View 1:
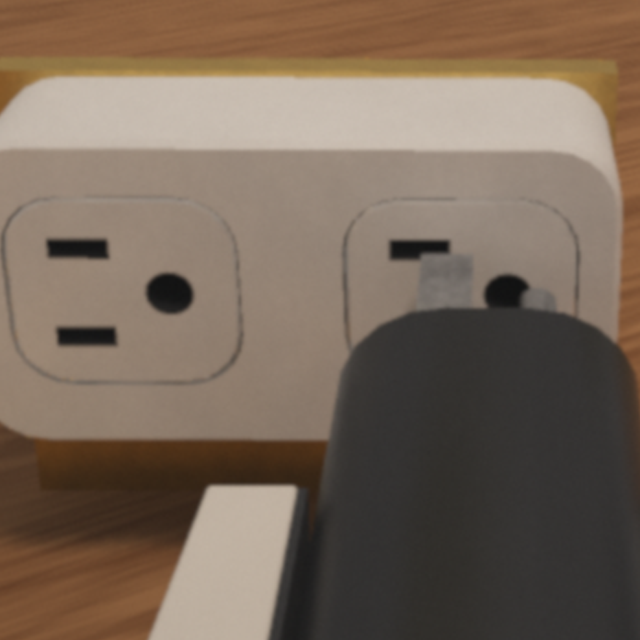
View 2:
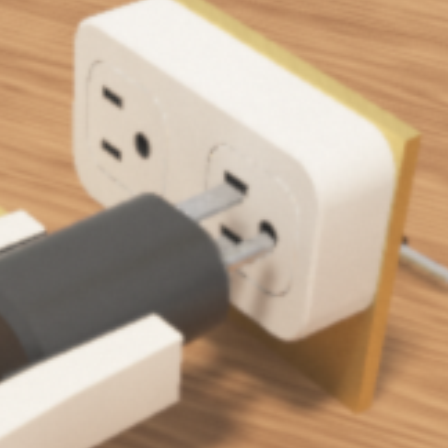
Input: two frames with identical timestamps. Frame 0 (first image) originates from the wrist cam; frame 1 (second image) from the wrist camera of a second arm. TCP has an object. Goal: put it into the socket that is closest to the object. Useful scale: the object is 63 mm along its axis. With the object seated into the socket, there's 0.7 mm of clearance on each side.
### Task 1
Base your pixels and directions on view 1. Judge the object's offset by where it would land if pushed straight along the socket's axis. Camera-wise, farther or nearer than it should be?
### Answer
Nearer
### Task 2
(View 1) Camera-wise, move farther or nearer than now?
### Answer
Farther
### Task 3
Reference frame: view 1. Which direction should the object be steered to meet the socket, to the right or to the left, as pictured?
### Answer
It should be steered to the left.
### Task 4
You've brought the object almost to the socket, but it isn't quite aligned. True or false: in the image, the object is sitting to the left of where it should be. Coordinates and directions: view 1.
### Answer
False
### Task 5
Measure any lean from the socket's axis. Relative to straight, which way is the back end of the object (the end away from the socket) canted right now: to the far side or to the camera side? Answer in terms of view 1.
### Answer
Far side
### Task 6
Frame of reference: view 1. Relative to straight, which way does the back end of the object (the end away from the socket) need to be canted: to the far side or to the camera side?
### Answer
Camera side
